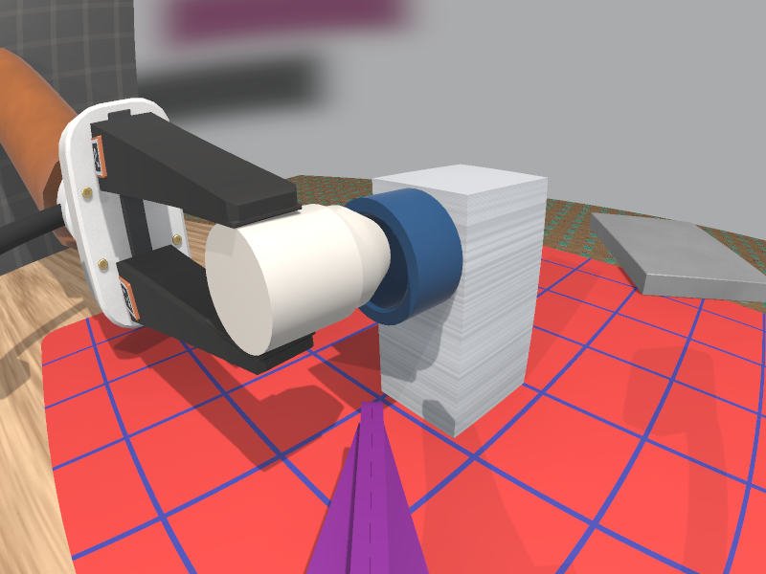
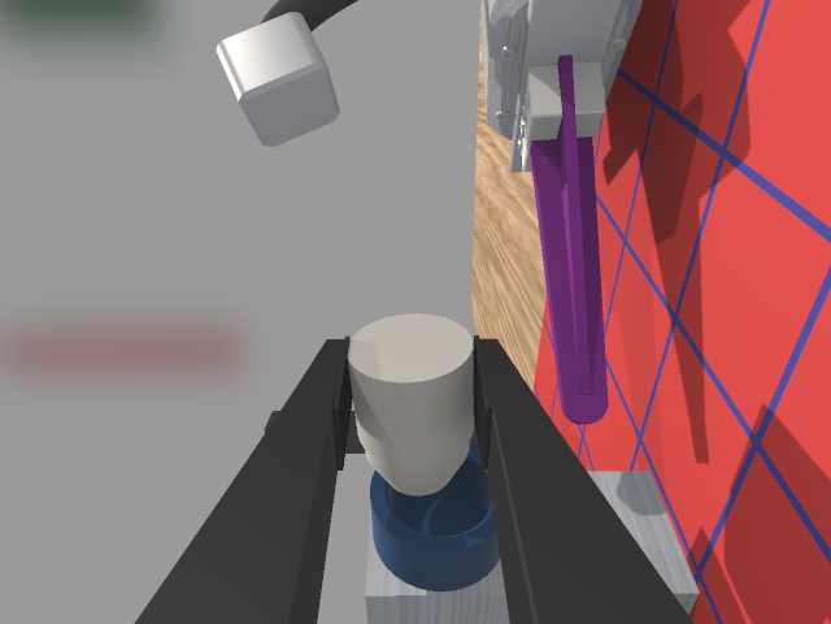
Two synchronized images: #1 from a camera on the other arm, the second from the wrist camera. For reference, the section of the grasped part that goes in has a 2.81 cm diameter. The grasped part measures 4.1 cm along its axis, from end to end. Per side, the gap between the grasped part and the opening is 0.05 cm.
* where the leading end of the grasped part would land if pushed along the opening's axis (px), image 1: [376, 246]
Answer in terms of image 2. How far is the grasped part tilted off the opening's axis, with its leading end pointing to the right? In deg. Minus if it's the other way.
4
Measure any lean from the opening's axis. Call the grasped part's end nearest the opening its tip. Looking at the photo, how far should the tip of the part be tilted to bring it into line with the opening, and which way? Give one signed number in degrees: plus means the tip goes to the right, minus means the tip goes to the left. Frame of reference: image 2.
-4°
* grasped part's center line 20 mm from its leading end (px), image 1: [309, 267]
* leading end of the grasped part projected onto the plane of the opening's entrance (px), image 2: [419, 479]
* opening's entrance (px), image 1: [371, 263]
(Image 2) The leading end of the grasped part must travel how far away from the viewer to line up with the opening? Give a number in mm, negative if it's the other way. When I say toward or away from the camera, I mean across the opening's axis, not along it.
-2.6
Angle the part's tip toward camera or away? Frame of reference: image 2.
away
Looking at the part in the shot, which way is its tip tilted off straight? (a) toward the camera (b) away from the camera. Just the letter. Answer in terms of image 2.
a
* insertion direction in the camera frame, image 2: [0.00, 0.81, 0.58]
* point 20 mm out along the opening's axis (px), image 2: [442, 438]
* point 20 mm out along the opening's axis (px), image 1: [314, 282]
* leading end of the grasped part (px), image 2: [419, 470]
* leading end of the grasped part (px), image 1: [365, 249]
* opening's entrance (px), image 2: [440, 487]
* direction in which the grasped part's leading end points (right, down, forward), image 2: [0.06, 0.87, 0.49]
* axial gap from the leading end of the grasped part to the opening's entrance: 4.0 mm
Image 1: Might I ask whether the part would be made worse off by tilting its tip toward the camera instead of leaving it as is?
No
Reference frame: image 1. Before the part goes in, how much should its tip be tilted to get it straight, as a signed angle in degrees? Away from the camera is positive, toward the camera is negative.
-7°
